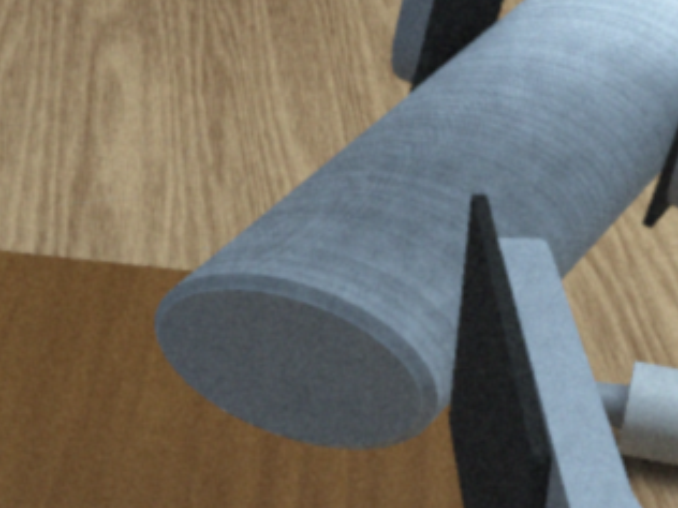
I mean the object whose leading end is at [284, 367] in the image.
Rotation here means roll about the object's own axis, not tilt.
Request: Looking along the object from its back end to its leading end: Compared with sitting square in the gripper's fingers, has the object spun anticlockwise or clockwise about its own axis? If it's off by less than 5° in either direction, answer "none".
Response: Clockwise
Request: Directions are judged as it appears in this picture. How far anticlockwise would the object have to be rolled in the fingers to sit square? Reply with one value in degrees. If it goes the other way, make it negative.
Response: -16
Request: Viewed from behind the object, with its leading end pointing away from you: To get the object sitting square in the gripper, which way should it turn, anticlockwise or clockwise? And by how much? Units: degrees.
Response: Anticlockwise, 16°
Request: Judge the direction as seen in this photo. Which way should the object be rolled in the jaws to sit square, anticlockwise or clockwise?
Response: Clockwise
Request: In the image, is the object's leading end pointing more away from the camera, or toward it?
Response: Toward
